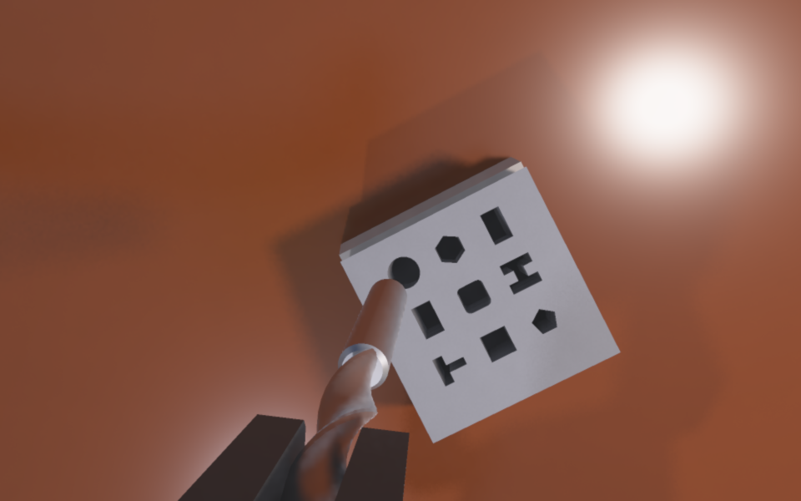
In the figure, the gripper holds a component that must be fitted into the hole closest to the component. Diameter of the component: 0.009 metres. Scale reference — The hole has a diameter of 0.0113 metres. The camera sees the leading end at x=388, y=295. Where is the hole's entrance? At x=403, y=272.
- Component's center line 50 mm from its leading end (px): x=351, y=399
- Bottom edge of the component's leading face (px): x=388, y=310
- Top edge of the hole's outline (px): x=403, y=256
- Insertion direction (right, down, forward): [0.06, -0.04, 1.00]
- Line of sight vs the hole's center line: 5 degrees
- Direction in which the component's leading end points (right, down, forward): [0.10, -0.26, 0.96]
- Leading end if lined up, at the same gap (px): x=388, y=295
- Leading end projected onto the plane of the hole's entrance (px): x=403, y=272

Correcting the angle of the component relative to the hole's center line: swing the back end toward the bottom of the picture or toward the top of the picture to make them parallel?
Up

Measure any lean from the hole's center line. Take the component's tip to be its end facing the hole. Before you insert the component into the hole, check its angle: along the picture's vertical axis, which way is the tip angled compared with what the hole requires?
Up

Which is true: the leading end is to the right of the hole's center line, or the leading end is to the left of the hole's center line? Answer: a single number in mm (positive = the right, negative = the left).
0.0
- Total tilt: 13 degrees
